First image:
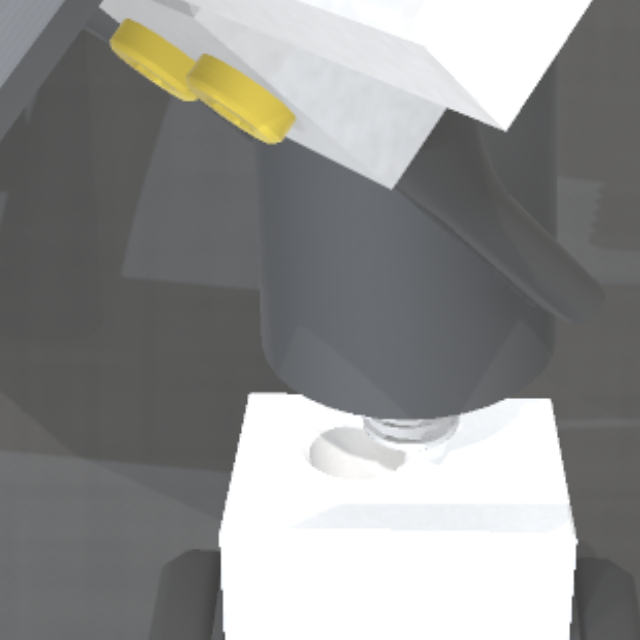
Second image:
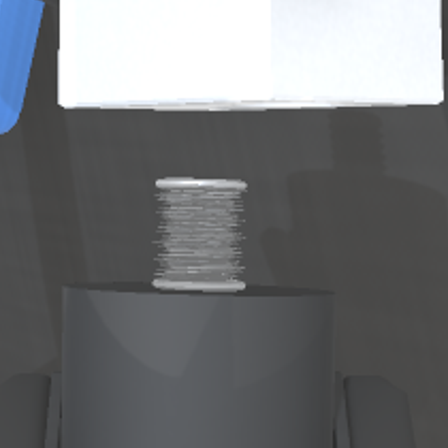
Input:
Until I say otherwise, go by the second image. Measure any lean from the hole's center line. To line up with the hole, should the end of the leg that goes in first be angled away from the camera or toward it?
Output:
toward
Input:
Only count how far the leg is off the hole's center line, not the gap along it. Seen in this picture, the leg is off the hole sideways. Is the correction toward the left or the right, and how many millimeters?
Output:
Toward the right, 9.2 mm
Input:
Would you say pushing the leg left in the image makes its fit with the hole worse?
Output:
Yes
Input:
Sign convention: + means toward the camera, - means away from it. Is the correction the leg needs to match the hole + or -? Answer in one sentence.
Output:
The correction is -.
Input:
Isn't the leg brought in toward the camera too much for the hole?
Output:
Yes
